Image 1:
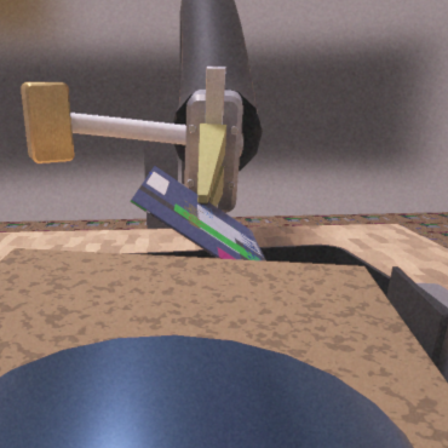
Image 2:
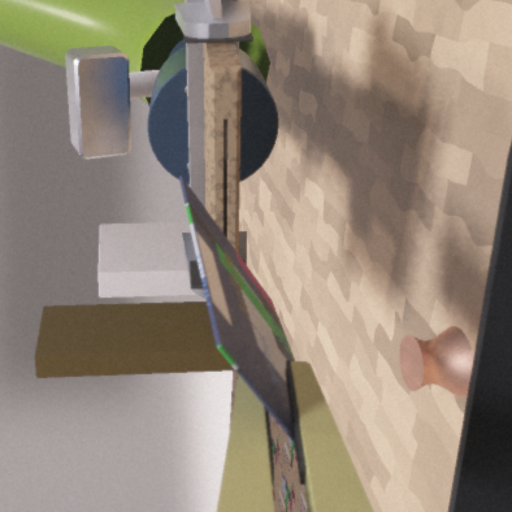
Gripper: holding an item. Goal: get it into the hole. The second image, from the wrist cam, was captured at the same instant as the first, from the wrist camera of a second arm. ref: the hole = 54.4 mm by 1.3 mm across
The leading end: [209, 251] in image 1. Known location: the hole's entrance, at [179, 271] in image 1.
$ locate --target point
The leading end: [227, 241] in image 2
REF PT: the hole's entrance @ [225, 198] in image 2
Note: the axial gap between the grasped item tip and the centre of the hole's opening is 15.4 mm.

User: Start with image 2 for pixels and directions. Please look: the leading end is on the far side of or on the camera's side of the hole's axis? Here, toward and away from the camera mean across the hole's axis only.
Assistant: far side
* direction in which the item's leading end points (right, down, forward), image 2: [-0.06, -0.44, 0.90]
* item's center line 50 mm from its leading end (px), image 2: [257, 332]
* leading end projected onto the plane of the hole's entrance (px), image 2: [225, 218]
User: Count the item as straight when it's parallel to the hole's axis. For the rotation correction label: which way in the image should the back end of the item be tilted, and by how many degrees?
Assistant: Left, 5°
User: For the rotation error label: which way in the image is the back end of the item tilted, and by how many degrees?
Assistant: Right, 5°
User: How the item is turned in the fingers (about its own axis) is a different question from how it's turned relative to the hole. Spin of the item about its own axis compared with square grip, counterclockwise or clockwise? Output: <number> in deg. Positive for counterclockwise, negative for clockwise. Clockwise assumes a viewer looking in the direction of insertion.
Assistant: 32
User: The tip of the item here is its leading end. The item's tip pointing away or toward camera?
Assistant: away
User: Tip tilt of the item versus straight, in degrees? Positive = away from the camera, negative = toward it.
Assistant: +2°
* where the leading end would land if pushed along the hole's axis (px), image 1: [207, 272]
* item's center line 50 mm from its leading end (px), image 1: [205, 215]
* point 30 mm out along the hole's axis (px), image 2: [231, 244]
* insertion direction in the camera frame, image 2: [0.02, -0.48, 0.87]
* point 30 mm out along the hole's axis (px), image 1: [186, 234]
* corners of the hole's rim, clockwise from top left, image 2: [223, 122], [227, 122], [227, 266], [223, 266]
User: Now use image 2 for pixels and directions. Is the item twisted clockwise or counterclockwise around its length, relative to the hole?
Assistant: counterclockwise
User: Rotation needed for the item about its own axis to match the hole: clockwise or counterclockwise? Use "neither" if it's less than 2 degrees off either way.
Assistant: clockwise
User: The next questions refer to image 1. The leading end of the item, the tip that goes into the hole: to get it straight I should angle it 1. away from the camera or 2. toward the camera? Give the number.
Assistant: 1
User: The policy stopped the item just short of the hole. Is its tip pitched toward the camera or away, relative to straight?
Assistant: Its tip is pitched toward the camera.
